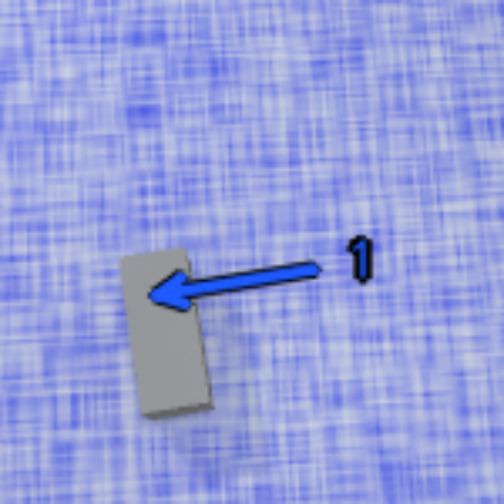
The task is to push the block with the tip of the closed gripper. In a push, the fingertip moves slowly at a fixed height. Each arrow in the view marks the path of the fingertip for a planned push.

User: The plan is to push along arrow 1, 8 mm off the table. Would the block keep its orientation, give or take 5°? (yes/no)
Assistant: no

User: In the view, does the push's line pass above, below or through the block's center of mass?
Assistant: Above it

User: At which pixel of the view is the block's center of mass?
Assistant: [167, 335]

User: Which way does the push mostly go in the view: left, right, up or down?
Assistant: left

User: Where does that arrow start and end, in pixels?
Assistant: From [313, 269] to [157, 295]
